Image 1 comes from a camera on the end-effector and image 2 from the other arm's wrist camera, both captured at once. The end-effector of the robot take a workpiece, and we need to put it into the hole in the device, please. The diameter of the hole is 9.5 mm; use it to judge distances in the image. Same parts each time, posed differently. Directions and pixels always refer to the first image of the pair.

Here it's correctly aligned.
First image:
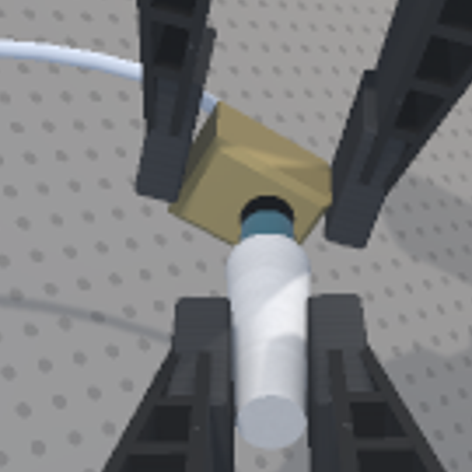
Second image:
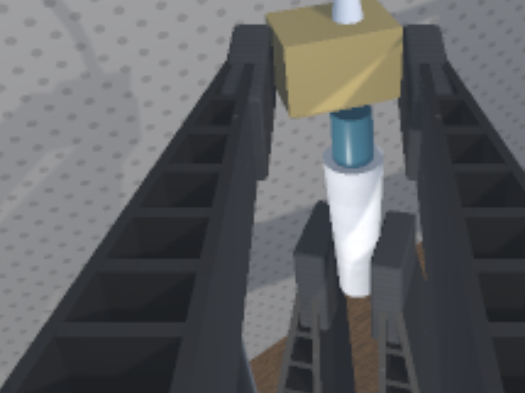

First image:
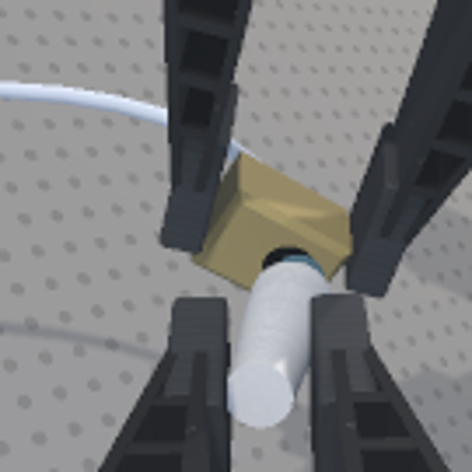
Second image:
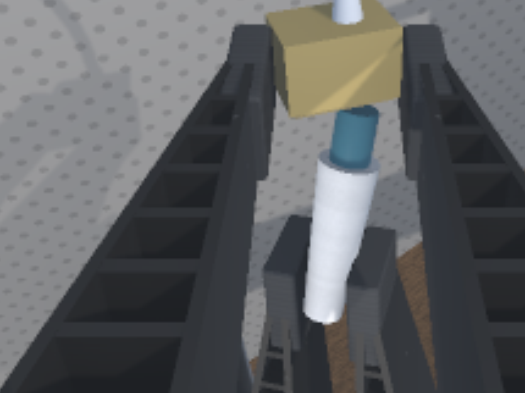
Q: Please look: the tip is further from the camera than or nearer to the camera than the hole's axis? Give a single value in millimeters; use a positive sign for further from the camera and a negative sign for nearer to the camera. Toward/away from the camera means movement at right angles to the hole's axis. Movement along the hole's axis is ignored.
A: 0
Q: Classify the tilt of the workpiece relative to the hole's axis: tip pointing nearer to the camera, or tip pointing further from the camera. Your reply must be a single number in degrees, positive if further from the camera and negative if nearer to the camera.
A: 15
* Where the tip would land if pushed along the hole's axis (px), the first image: (298, 267)
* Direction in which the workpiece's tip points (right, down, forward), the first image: [0.12, -0.34, 0.93]
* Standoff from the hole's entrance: 4 mm

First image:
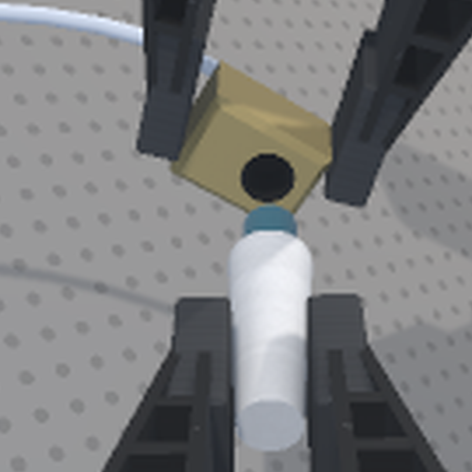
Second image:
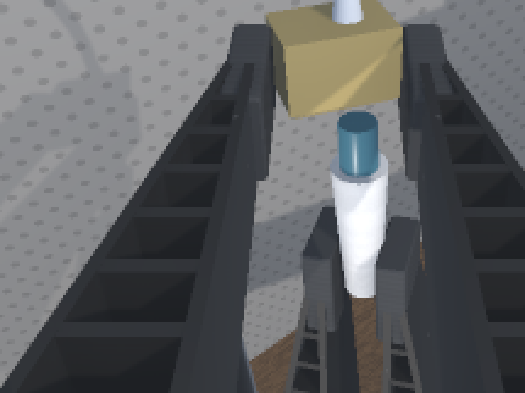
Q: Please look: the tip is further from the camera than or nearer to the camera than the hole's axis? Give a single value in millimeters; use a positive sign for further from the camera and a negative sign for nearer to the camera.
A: 4
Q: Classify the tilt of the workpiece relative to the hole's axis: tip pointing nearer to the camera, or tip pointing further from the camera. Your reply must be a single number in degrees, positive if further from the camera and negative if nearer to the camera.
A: -1
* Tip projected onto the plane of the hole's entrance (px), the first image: (269, 198)
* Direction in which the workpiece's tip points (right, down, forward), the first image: [-0.01, -0.60, 0.80]
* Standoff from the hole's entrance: 10 mm

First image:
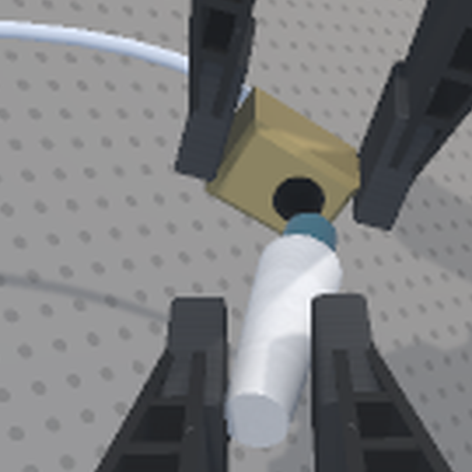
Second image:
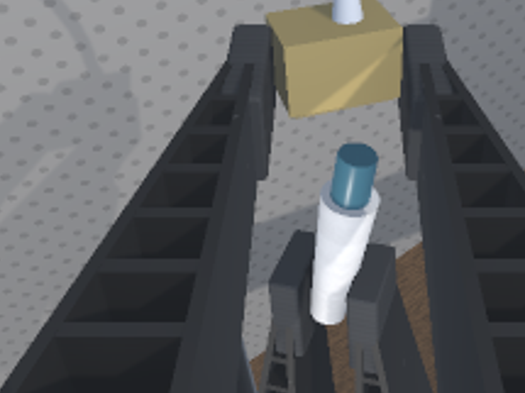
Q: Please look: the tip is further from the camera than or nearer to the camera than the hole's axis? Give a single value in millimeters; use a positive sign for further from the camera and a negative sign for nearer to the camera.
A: -1
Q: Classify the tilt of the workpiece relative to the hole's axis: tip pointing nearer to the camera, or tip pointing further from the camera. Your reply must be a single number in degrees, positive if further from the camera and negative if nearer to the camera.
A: 1
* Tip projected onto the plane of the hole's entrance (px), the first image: (307, 194)
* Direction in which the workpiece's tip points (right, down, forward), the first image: [0.17, -0.56, 0.81]
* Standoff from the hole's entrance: 15 mm

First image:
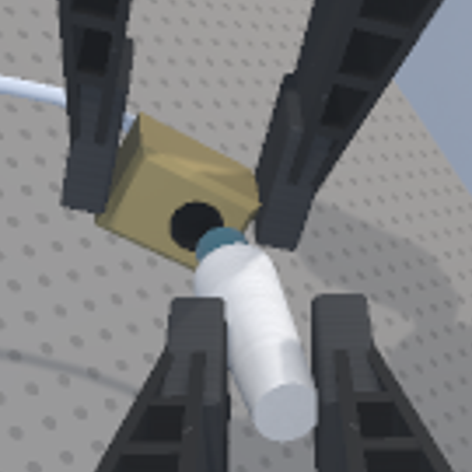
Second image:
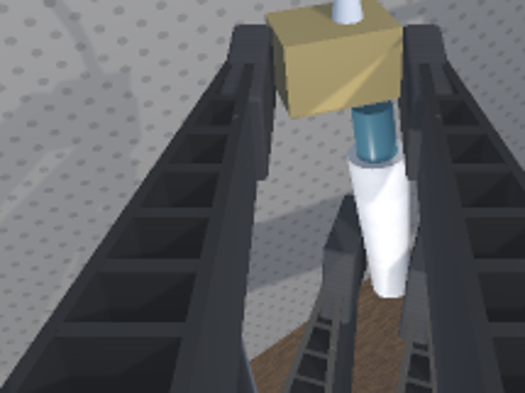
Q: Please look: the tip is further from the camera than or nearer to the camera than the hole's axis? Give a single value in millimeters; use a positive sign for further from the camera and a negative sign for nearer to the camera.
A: 3
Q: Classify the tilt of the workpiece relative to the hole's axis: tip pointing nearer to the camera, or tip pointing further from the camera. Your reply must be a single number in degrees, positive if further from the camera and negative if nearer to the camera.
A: 2
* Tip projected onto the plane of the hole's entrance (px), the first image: (220, 238)
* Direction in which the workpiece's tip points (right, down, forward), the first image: [-0.22, -0.49, 0.85]
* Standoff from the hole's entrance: 4 mm
